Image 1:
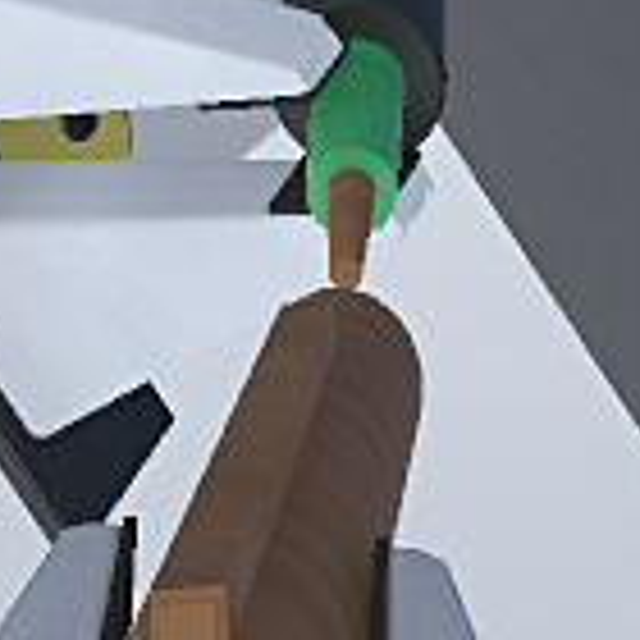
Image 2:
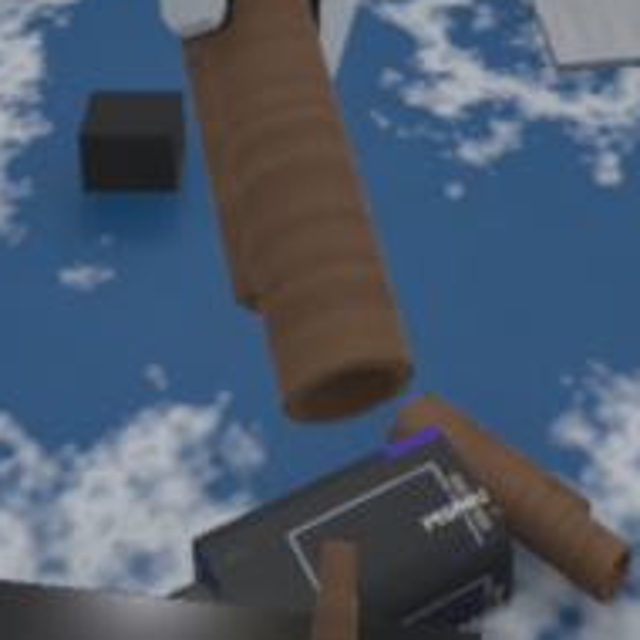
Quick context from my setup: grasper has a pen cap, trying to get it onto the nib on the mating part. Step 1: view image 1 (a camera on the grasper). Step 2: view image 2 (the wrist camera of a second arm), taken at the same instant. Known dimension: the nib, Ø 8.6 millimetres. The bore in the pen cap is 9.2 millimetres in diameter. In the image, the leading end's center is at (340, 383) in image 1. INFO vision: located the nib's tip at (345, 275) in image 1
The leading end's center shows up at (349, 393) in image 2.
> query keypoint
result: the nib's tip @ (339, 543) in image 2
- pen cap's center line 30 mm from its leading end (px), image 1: (279, 566)
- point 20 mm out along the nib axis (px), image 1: (333, 470)
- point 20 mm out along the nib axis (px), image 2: (354, 295)
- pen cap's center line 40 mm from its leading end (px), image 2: (256, 24)
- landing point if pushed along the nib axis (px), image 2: (341, 544)
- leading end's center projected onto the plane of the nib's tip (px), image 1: (347, 276)

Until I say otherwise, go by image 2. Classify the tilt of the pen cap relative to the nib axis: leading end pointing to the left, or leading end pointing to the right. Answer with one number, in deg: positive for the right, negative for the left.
+18.2

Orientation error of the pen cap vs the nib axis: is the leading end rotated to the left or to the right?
right

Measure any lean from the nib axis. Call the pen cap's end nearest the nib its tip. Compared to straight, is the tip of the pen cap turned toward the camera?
Yes

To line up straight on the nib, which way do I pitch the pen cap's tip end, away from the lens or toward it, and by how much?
Away from the lens, 8.1°
